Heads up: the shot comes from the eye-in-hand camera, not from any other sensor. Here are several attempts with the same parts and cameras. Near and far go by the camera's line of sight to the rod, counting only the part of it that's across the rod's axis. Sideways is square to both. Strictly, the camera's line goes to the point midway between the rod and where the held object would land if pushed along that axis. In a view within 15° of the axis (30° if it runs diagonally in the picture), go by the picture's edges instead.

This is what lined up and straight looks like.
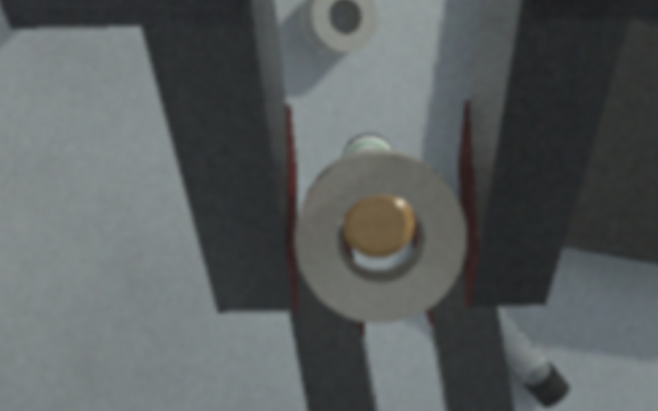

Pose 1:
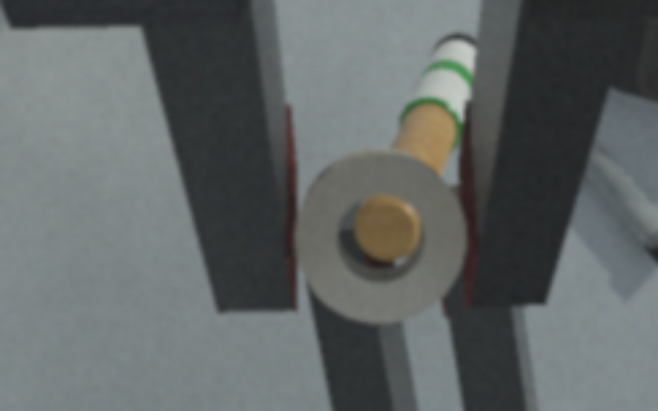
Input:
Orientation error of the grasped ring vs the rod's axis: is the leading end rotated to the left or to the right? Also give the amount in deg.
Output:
4° left

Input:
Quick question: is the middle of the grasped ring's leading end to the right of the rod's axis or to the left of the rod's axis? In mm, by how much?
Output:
1.3 mm left

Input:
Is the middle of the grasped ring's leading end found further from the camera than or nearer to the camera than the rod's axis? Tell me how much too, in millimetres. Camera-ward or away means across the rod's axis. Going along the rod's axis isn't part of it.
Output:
3.0 mm nearer

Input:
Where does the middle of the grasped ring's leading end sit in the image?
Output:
(379, 228)

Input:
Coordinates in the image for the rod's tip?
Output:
(387, 230)

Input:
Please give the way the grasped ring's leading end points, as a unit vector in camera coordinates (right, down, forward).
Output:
[-0.02, -0.23, 0.97]

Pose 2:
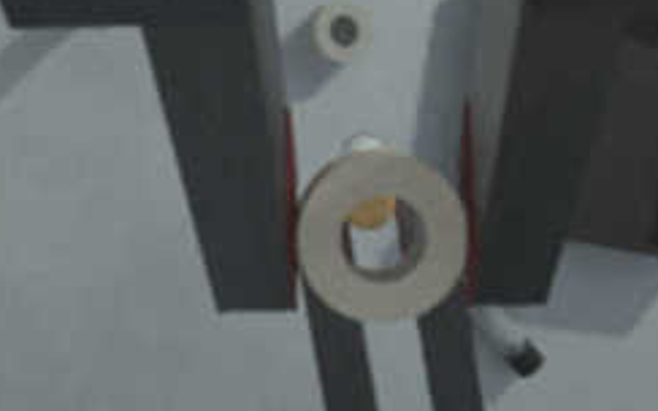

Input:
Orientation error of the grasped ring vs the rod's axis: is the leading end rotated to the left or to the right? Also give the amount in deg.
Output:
4° left

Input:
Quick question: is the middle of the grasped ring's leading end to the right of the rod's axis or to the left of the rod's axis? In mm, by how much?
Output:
0.3 mm right

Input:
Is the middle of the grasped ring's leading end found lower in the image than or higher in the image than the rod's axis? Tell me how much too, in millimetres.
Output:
3.1 mm higher

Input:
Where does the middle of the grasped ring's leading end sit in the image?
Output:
(374, 228)

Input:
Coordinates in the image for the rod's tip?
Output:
(368, 203)

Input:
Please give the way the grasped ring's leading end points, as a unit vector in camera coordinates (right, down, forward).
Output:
[-0.09, -0.23, 0.97]

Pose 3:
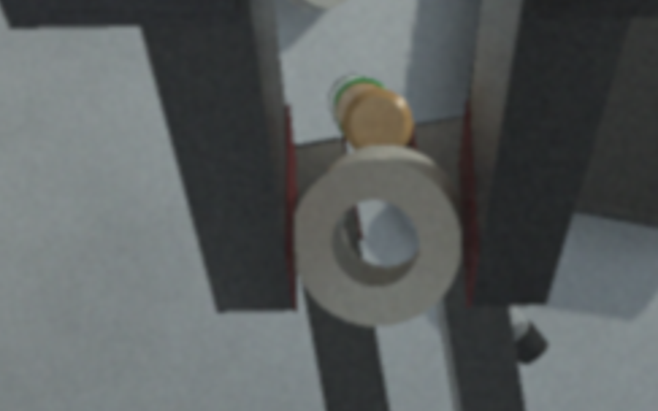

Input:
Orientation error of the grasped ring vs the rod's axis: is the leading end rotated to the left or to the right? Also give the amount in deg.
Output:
9° right

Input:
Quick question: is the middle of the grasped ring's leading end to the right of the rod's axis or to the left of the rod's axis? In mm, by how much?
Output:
0.5 mm right

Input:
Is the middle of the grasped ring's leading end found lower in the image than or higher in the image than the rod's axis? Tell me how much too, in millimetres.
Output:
13.7 mm lower

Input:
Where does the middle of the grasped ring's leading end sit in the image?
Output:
(385, 225)

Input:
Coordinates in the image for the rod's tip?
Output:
(378, 124)

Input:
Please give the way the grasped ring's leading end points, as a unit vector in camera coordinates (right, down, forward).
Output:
[0.11, -0.31, 0.95]

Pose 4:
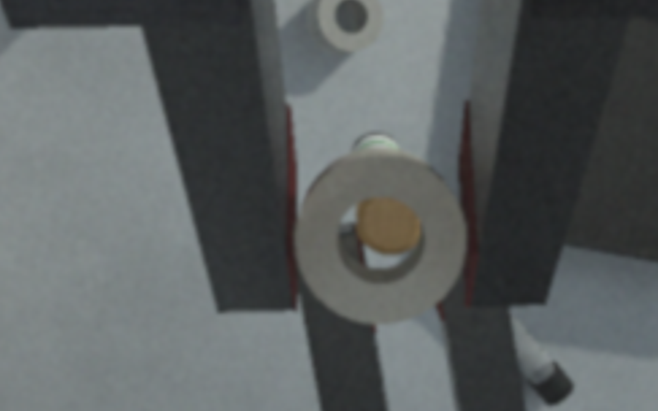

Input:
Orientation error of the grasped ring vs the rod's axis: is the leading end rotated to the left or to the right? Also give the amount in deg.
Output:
0°

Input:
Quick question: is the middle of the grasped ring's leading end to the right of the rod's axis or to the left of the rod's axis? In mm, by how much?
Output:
1.9 mm left

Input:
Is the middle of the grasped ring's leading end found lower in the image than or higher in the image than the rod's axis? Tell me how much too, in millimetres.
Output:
0.1 mm lower

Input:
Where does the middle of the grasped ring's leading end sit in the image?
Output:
(378, 227)

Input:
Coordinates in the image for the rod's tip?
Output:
(391, 221)

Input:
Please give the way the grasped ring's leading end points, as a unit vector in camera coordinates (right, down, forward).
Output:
[-0.02, -0.26, 0.97]

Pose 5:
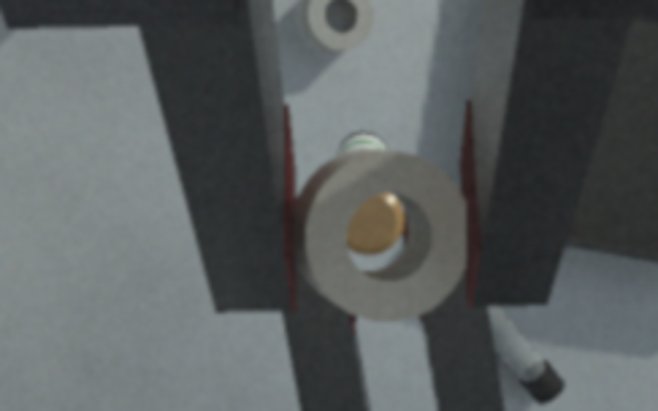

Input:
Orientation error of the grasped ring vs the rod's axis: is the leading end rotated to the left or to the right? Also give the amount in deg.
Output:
12° left

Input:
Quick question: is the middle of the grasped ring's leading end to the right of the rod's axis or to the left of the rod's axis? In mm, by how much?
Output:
0.1 mm left

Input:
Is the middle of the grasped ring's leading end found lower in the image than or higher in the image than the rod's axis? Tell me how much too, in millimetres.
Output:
0.2 mm lower

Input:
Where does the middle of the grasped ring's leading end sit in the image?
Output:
(368, 229)

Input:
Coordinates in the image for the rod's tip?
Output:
(369, 221)

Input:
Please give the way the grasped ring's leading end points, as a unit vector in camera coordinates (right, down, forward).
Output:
[-0.23, -0.20, 0.95]

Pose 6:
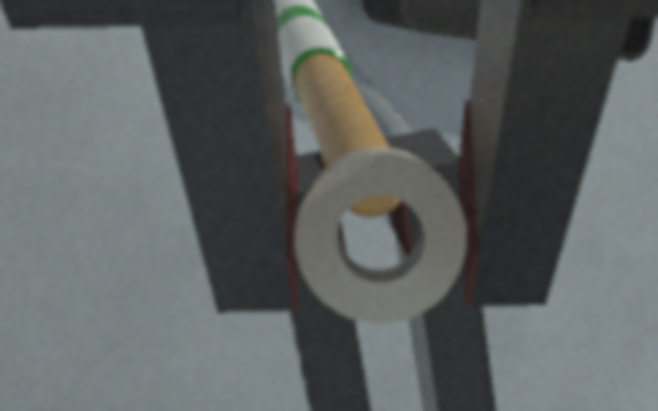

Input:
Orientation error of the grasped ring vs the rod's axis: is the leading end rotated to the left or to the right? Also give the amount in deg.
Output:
2° right

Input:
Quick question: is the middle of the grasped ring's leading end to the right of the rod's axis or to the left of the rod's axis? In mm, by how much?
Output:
1.6 mm left

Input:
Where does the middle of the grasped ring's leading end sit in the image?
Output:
(379, 228)

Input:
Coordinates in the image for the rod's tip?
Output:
(372, 188)

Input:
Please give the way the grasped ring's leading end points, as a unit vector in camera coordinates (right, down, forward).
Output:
[-0.02, -0.23, 0.97]

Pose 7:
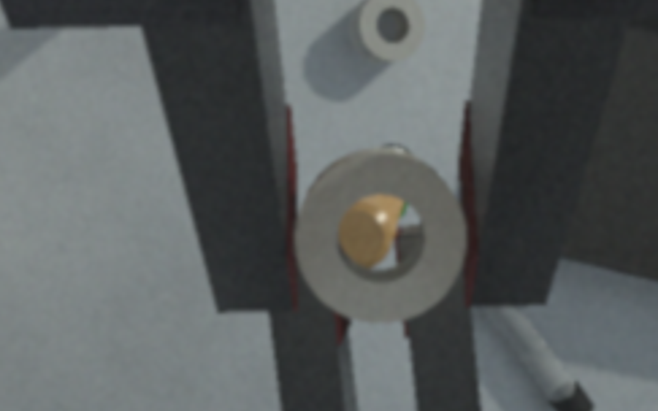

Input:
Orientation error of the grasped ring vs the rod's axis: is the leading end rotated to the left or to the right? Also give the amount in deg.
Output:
4° left

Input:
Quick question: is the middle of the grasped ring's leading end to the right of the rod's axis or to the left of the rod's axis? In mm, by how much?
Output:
3.7 mm right

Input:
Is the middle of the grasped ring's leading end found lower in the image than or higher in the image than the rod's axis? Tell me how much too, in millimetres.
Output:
2.5 mm higher

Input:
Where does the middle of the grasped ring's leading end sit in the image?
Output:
(379, 228)

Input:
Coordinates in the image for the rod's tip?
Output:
(357, 237)

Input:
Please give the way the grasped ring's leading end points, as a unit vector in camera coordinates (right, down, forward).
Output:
[-0.02, -0.23, 0.97]
